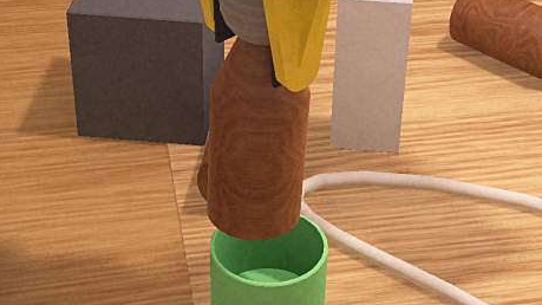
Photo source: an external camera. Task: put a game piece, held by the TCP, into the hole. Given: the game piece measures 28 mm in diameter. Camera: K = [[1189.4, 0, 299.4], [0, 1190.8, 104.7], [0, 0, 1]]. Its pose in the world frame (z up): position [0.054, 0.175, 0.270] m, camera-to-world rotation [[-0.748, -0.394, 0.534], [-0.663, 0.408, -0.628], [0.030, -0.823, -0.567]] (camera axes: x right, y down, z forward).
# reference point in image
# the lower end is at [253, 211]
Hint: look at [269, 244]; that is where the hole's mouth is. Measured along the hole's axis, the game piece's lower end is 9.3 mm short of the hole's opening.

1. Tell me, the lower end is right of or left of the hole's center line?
left

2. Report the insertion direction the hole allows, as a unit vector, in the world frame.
[0.00, 0.00, -1.00]

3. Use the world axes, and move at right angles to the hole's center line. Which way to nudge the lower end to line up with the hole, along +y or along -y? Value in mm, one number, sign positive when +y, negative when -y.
-0.1

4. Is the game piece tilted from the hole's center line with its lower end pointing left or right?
left

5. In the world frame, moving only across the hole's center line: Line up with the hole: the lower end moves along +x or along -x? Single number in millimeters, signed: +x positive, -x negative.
-6.3

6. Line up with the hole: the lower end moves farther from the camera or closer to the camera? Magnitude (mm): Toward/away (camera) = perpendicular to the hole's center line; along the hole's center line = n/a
closer, 4.2 mm

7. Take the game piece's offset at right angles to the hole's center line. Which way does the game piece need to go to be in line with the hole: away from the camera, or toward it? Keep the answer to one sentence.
It needs to go toward the camera.

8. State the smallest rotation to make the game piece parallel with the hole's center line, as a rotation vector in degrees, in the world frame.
[-2, 1, 0]
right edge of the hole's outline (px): [323, 245]
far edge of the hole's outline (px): [269, 209]
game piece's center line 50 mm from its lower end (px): [261, 69]
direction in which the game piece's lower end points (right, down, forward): [-0.07, 0.83, 0.55]
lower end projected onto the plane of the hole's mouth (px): [253, 235]
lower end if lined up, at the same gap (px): [269, 220]
